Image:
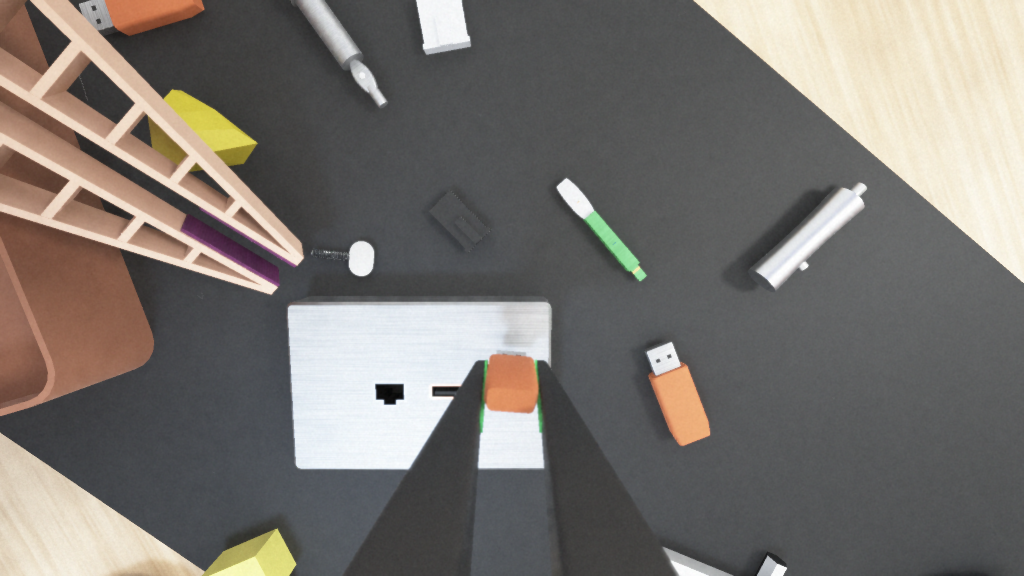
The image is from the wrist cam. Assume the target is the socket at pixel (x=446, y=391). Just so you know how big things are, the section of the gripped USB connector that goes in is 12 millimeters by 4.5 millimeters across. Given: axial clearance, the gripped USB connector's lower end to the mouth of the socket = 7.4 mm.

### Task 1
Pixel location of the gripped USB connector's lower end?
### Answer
[511, 356]
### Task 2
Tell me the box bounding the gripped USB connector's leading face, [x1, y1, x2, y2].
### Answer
[495, 349, 526, 362]
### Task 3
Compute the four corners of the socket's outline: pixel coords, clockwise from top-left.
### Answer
[431, 386], [460, 386], [460, 397], [431, 397]
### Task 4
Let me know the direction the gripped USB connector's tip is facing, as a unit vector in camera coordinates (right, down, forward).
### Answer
[0.00, -0.14, 0.99]
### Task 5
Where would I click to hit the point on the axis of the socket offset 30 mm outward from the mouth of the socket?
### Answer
[434, 419]
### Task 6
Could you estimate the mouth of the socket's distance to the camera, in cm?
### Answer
20.4 cm
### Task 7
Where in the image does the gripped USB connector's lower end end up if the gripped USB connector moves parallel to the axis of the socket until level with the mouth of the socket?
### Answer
[511, 351]
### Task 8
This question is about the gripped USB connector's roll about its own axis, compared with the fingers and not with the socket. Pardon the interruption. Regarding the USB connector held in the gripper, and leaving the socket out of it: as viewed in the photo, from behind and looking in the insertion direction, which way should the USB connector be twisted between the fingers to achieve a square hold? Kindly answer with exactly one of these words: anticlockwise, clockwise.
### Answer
anticlockwise
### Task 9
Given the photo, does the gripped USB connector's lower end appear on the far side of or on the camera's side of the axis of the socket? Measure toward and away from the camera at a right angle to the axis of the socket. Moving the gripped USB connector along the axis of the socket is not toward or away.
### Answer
Camera's side
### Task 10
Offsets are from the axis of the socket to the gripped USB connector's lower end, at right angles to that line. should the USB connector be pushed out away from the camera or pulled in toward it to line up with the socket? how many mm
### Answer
pushed out away from the camera, 22.9 mm
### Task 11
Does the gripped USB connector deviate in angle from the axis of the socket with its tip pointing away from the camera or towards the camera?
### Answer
Towards
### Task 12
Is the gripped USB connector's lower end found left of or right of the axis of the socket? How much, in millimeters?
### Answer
22.7 mm right
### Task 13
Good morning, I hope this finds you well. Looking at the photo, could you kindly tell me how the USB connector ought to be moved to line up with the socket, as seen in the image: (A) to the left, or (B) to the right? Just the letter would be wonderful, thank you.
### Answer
A
